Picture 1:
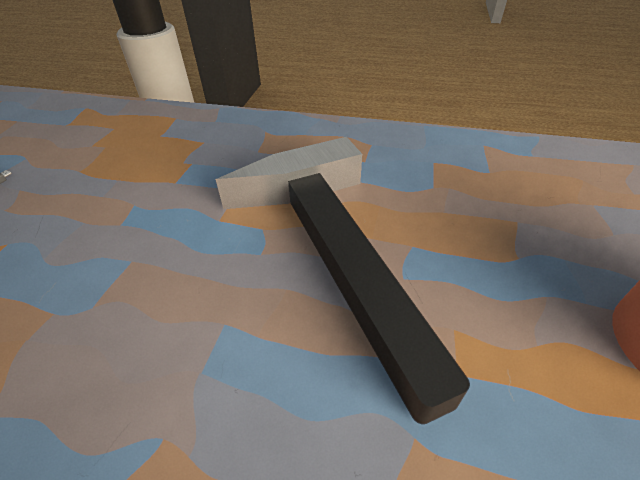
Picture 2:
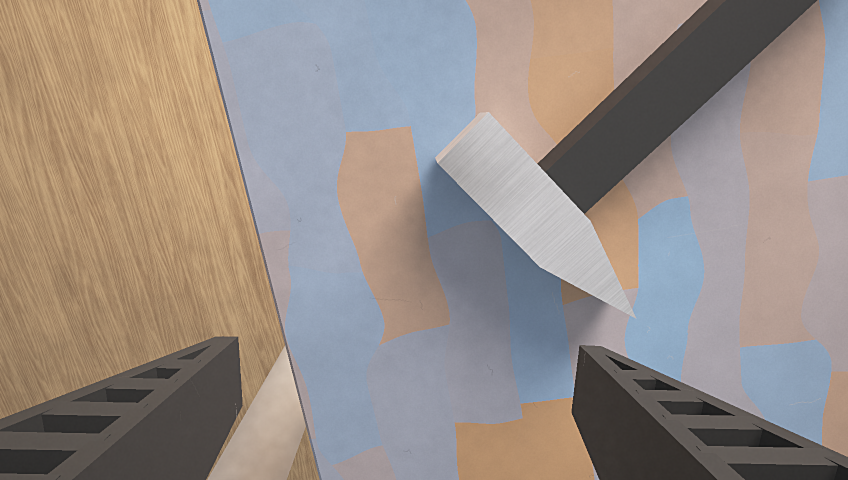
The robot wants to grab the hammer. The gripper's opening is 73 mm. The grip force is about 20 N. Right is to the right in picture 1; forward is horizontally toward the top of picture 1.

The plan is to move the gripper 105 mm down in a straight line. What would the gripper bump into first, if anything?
Nothing
